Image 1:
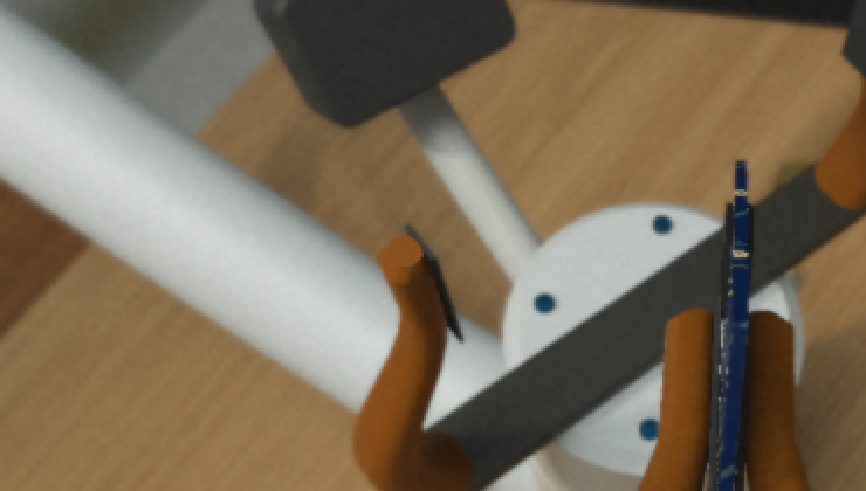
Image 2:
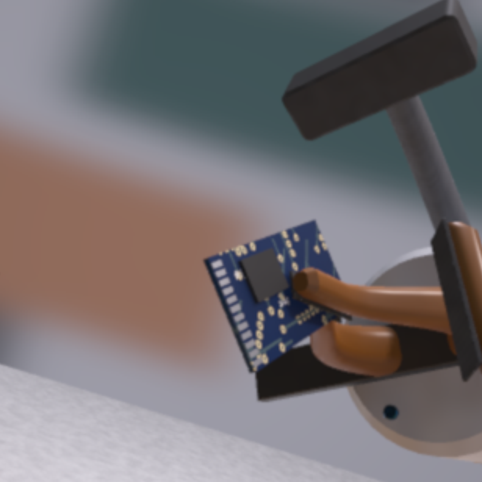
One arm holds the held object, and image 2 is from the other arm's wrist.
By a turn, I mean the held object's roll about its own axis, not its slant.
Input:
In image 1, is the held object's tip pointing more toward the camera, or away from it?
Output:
away

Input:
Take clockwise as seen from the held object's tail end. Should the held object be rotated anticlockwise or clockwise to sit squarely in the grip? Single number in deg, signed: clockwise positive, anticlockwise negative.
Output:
-3
